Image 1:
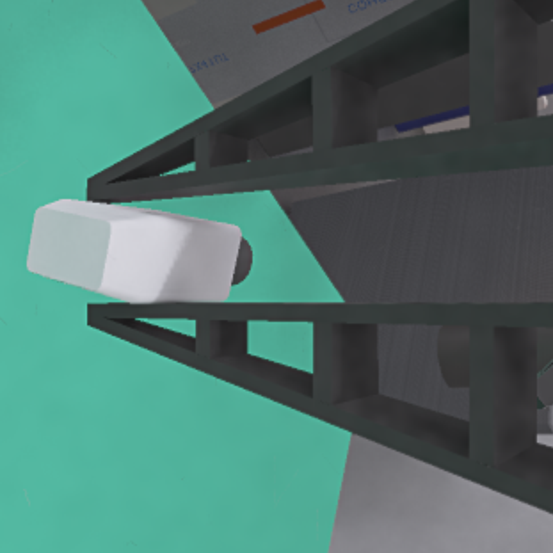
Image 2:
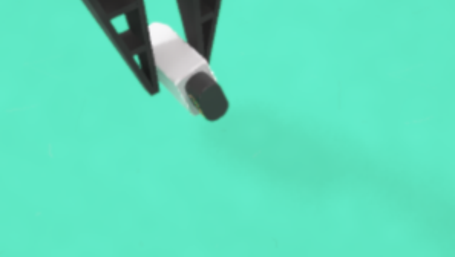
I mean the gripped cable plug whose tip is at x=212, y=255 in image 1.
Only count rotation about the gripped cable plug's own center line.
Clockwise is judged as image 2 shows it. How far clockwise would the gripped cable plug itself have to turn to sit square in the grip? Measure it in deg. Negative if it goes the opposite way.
14
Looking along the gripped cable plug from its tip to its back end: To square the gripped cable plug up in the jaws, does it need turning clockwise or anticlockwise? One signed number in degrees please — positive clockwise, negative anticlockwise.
14
